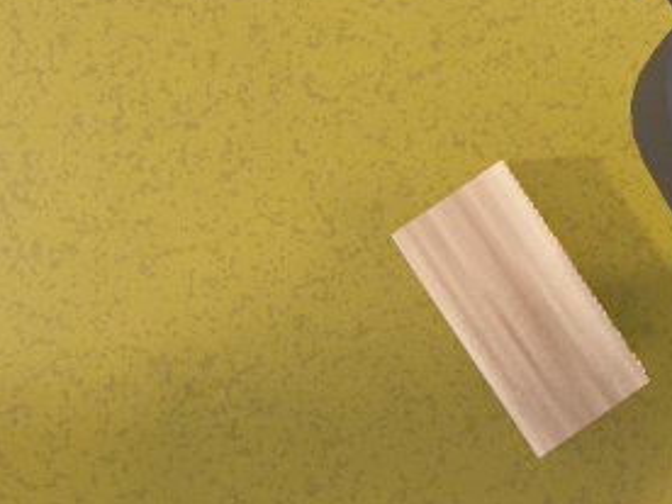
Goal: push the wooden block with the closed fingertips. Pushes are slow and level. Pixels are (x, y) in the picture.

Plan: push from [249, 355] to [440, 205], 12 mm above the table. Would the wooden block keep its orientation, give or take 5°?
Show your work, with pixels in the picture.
In the picture, it goes mostly right.
The center of mass is at [520, 302].
The push's line passes above the center of mass.
Pushing right, above the center of mass, turns it clockwise.
Answer: No.
